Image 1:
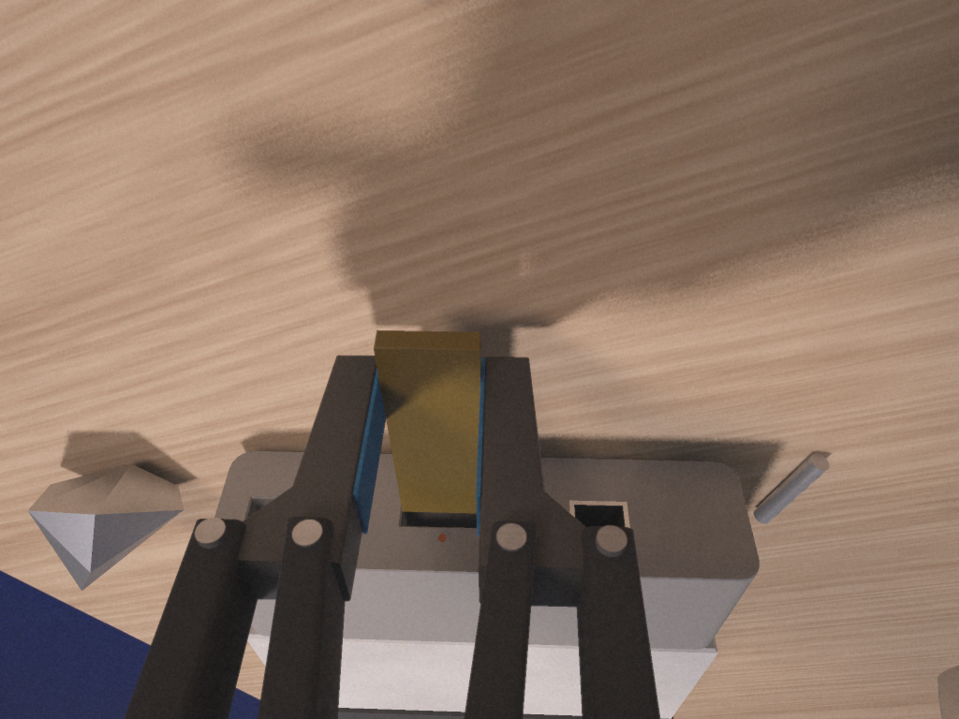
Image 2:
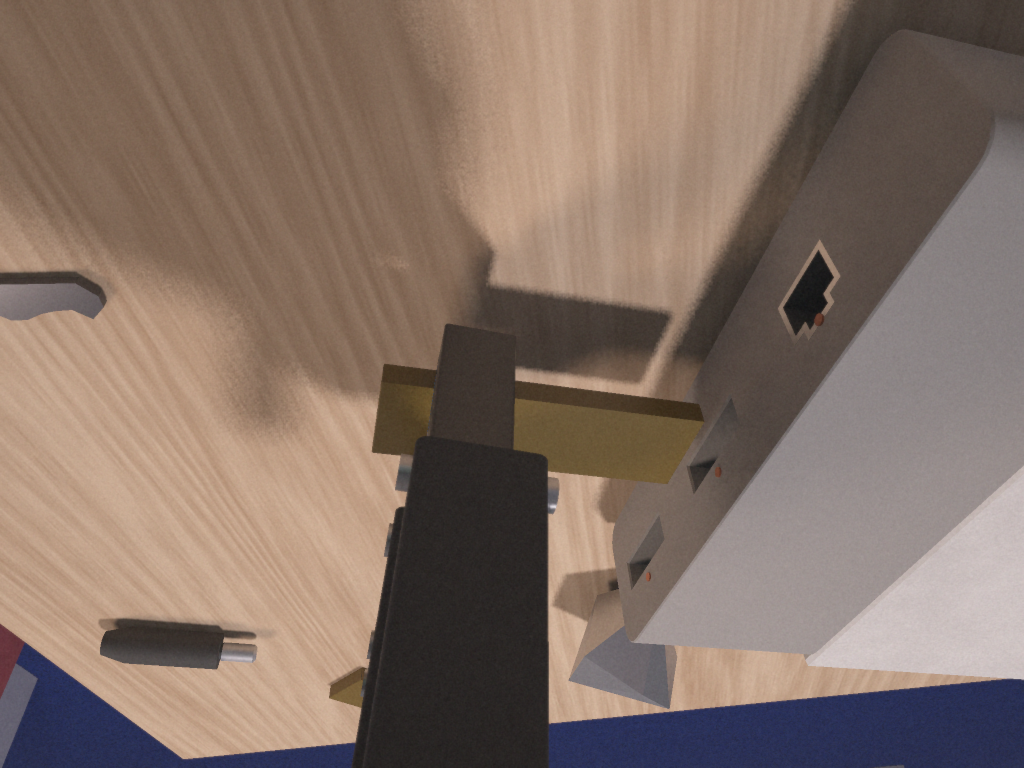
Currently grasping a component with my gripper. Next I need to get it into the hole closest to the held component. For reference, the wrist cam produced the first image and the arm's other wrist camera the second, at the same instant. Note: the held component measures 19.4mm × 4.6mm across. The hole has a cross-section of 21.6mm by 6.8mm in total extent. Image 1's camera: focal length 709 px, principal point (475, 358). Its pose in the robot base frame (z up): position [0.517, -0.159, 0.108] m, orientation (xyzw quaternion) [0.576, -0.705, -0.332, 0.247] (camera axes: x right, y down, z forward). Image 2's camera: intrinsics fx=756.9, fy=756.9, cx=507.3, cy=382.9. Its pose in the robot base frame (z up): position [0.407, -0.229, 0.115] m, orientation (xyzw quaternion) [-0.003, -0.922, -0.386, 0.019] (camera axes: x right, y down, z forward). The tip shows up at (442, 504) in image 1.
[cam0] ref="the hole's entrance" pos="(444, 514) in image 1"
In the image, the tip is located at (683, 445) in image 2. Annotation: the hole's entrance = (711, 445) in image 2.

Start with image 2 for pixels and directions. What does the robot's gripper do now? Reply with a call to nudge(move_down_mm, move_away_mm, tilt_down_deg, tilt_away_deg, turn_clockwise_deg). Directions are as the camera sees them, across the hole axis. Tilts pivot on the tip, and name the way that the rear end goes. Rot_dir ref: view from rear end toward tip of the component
nudge(-0.6, 0.4, 0, 0, 0)
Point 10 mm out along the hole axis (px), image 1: (442, 493)
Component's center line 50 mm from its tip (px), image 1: (430, 374)
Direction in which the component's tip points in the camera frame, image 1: [0.01, 0.66, 0.75]
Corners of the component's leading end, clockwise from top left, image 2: (700, 404), (705, 421), (667, 484), (663, 466)
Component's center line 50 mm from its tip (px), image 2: (431, 416)
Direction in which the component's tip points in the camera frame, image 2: [0.98, 0.12, 0.18]
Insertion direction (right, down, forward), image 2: [0.98, 0.12, 0.18]
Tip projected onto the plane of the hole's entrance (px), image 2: (711, 448)
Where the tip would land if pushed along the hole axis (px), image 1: (443, 516)
